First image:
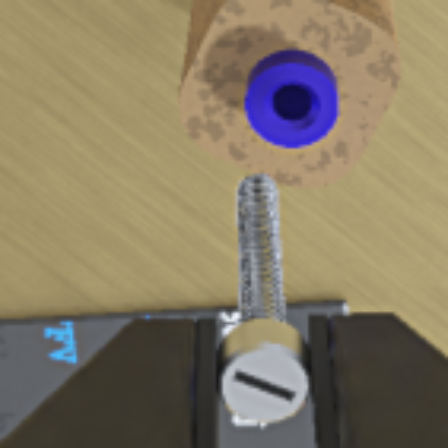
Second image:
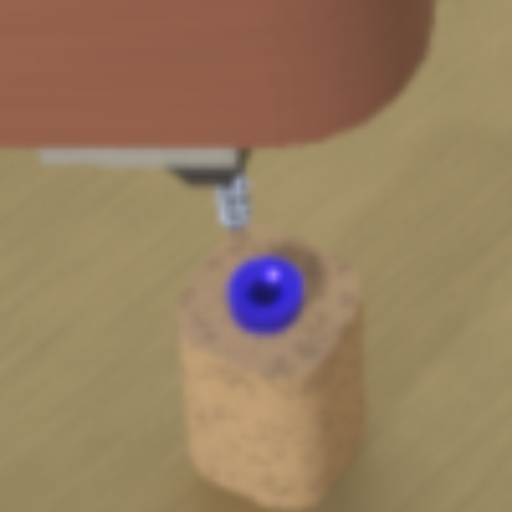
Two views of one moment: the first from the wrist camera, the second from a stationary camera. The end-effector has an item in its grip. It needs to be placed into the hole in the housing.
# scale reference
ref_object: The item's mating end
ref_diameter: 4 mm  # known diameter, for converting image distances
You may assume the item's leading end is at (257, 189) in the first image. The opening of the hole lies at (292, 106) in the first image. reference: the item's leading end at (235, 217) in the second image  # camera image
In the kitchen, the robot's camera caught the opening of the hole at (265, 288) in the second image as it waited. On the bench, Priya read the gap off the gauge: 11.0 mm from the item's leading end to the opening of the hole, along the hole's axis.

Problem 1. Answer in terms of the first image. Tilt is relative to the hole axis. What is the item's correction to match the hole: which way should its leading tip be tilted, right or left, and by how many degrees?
Right, 2.1 degrees

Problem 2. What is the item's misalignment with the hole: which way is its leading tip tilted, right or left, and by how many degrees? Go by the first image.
Left, 2.1 degrees

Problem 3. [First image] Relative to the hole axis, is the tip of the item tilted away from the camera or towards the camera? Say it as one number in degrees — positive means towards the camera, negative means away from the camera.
1.0

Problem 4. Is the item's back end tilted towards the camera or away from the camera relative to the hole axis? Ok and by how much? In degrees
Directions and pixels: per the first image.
1.0 degrees away

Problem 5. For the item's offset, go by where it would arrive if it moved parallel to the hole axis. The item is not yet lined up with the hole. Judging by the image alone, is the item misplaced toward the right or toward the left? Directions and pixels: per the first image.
Toward the left

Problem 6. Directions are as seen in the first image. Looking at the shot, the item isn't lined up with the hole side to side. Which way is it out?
Left

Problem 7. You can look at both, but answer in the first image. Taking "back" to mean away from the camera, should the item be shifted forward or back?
forward

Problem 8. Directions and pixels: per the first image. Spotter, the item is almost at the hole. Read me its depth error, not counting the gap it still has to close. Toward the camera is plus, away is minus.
-4 mm
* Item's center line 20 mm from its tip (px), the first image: (261, 305)
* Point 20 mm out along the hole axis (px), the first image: (292, 201)
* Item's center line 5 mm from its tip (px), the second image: (233, 196)
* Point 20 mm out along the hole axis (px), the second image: (259, 200)
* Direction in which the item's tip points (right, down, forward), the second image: [-0.03, 0.64, 0.77]
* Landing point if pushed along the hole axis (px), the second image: (239, 265)
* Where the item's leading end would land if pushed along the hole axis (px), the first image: (258, 137)
